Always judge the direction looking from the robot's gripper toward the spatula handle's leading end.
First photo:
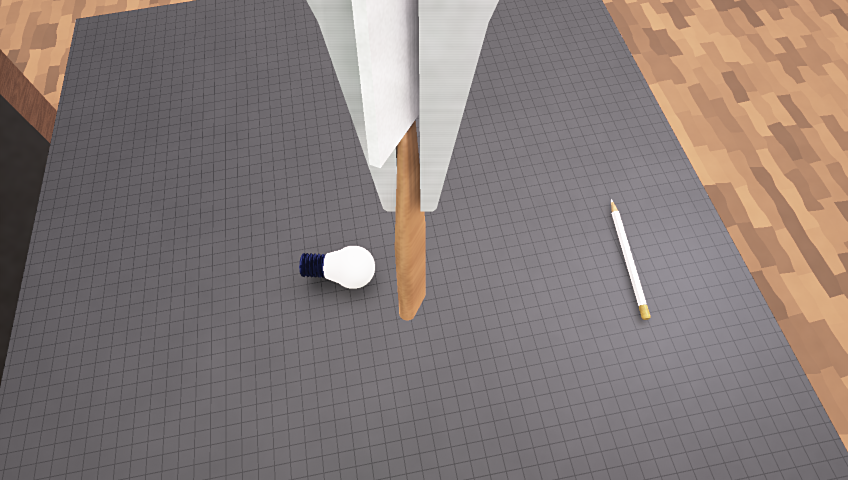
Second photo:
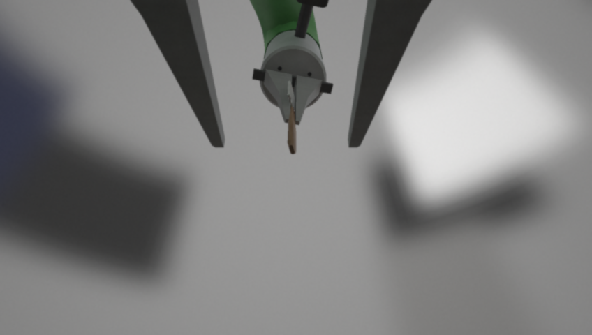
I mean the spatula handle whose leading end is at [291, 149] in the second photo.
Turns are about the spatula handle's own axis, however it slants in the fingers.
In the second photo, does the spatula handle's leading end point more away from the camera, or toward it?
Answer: Toward
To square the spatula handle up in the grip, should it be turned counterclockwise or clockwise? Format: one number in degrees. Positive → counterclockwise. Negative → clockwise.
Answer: +24.2
